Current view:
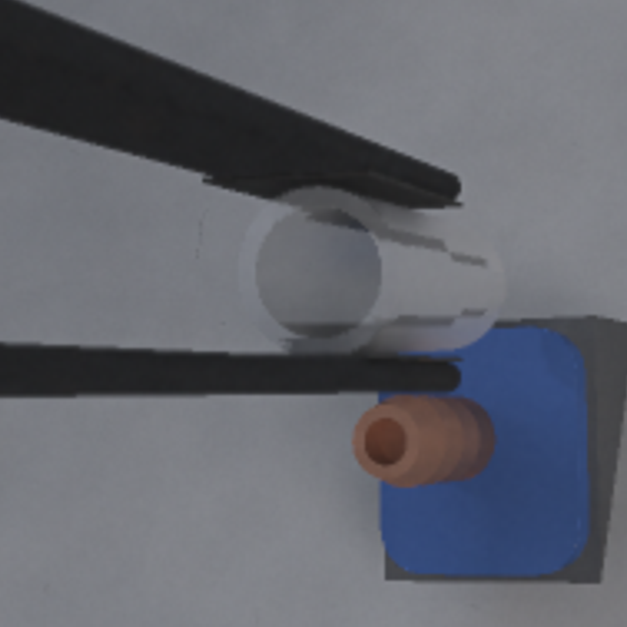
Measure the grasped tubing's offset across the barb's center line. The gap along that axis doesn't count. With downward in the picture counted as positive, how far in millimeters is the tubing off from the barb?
-25.0 mm
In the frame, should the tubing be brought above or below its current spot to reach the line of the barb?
Below
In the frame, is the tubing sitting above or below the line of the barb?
Above
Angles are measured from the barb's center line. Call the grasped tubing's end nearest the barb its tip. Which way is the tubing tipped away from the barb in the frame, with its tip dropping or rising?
rising
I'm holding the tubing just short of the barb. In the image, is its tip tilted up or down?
Up
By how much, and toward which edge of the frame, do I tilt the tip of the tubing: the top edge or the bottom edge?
3.4° toward the bottom edge
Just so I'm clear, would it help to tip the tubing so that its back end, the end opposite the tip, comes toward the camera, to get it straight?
No
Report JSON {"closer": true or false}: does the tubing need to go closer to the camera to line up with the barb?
{"closer": false}
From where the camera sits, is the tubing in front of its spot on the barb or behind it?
in front
